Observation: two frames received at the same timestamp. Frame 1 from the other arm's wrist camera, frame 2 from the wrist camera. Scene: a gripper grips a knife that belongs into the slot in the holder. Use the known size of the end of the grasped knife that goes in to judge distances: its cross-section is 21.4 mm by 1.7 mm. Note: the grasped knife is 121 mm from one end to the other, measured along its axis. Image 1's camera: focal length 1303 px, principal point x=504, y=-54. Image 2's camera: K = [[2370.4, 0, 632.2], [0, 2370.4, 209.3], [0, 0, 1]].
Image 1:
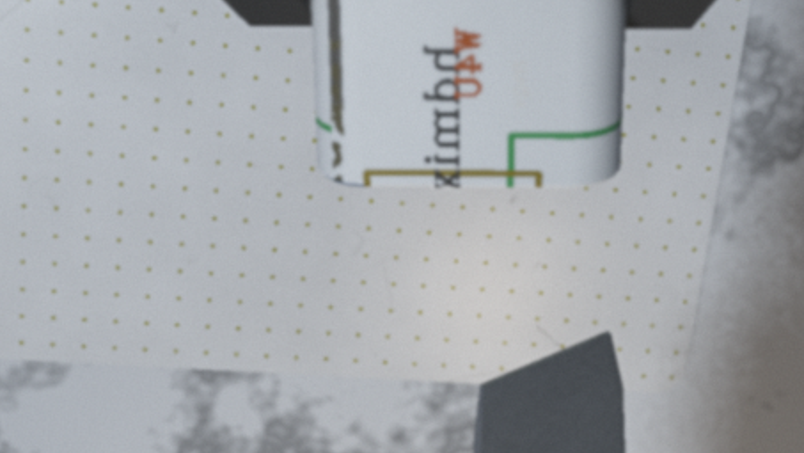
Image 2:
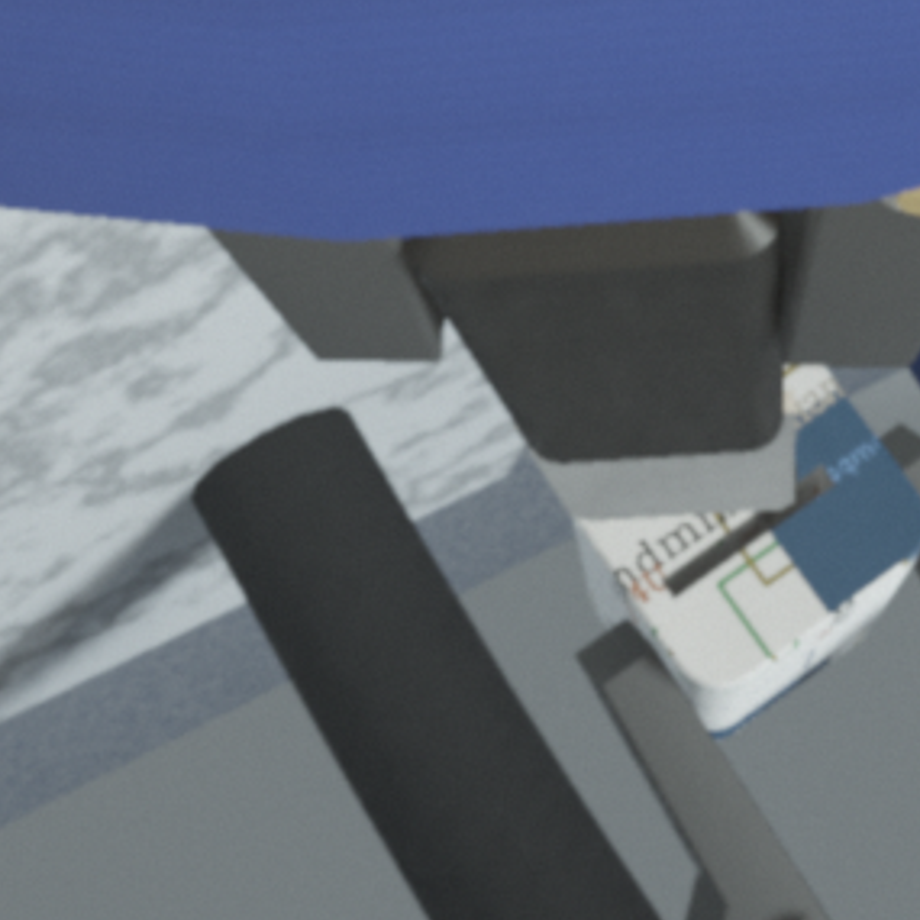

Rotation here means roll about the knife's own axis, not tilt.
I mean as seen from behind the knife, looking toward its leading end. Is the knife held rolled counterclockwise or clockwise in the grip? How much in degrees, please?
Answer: 4° counterclockwise
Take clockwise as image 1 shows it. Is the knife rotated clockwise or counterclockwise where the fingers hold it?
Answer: clockwise
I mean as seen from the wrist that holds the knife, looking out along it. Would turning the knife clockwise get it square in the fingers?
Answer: yes
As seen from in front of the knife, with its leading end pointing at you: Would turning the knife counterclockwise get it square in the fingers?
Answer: yes
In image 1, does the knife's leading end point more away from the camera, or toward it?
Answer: toward
